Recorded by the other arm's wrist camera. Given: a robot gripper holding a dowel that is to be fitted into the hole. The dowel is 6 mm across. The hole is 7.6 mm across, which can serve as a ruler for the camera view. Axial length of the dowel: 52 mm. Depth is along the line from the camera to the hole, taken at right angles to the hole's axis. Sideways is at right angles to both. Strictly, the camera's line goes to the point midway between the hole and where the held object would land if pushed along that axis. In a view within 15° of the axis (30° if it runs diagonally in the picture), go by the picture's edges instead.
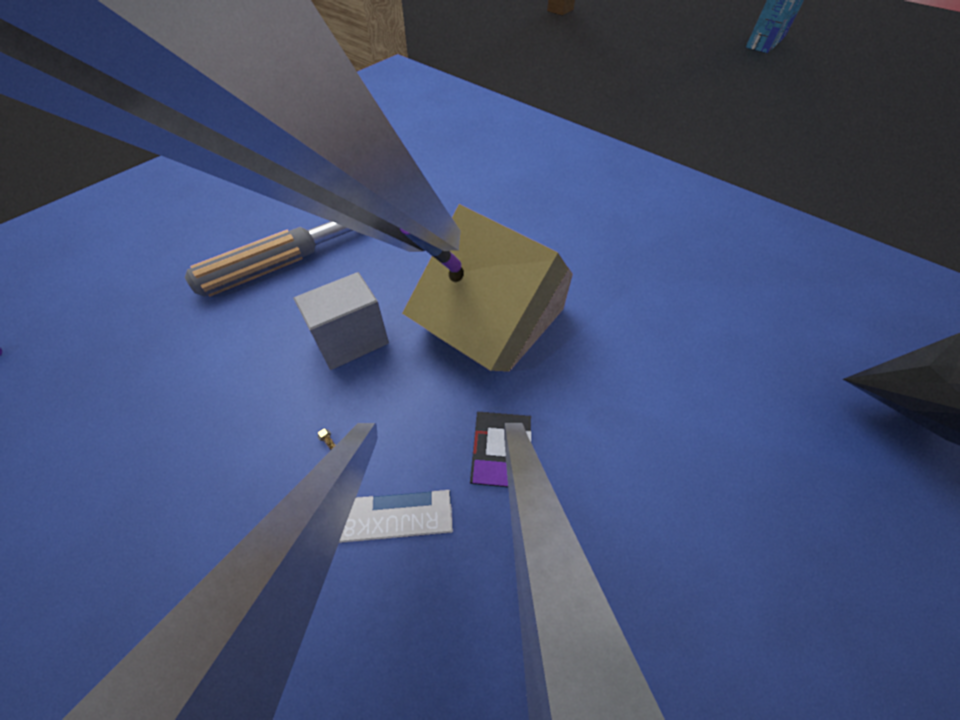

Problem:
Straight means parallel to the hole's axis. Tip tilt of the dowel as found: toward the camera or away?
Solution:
As found, the tip is tilted 7.4° away from the camera.
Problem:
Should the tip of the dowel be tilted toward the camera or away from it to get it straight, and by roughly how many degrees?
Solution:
Toward the camera, 7.4°
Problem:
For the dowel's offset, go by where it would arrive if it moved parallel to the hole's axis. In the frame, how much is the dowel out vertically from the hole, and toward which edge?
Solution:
2.8 mm, toward the top edge
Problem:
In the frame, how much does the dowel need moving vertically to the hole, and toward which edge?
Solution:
2.8 mm, toward the bottom edge
